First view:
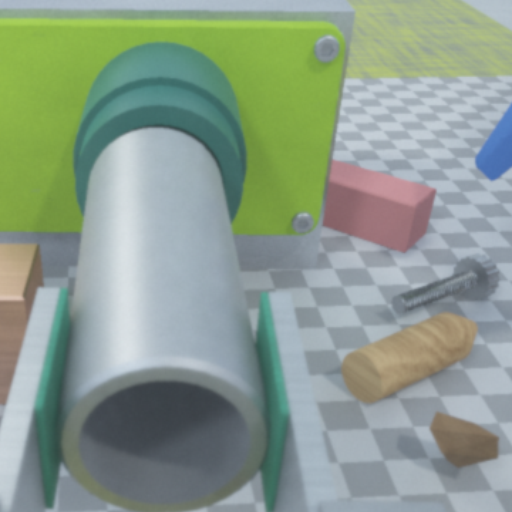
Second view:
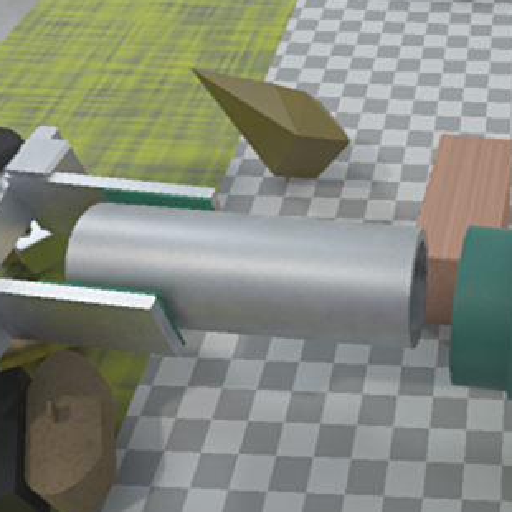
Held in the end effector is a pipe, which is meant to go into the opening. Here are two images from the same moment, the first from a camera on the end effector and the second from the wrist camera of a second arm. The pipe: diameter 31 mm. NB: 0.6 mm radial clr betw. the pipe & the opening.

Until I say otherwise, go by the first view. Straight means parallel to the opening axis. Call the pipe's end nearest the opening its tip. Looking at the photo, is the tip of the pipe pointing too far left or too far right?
It's pointing too far left.
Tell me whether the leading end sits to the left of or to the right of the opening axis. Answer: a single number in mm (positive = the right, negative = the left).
-0.8
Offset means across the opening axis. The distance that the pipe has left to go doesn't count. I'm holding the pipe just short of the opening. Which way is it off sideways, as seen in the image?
Left.
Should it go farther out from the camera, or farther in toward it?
Farther out from the camera, 4.0 mm.
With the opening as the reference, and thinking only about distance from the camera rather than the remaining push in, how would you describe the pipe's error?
Closer to the camera than the target
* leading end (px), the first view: (155, 193)
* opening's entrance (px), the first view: (158, 188)
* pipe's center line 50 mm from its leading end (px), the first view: (159, 315)
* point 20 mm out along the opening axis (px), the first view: (157, 227)
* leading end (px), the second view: (419, 288)
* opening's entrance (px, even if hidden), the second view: (462, 305)
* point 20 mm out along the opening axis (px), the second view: (386, 296)
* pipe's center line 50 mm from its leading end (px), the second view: (226, 272)
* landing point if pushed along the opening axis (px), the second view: (462, 293)
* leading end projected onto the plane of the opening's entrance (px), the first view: (156, 173)
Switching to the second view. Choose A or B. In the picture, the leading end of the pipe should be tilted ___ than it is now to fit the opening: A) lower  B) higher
A
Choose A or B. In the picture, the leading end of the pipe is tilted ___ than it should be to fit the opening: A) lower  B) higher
B
